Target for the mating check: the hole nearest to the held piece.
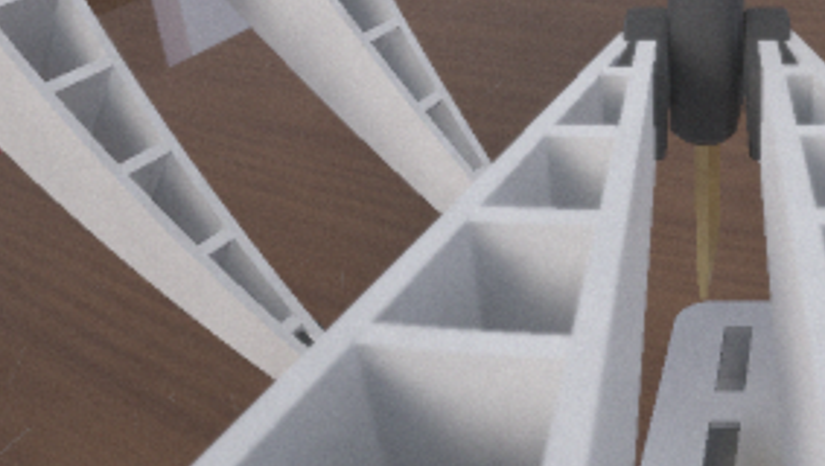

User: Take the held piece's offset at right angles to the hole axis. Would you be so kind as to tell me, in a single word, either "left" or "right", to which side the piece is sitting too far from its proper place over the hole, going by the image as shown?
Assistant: left

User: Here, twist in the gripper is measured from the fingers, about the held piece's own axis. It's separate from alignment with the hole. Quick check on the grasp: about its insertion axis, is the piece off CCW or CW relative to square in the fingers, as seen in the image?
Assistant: CW

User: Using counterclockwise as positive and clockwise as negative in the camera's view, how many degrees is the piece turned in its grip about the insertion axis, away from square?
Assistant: -7°

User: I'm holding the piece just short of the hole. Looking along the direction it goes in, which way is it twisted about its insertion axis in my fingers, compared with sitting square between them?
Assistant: Clockwise

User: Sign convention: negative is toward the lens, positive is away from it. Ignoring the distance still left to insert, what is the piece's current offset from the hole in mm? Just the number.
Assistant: -3.7

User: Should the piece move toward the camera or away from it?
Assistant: away

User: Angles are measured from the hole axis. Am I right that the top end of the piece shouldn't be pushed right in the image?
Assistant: Yes

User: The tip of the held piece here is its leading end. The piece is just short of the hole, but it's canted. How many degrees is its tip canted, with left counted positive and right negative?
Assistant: +5°

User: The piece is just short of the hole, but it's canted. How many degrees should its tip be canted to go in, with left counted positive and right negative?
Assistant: -5°
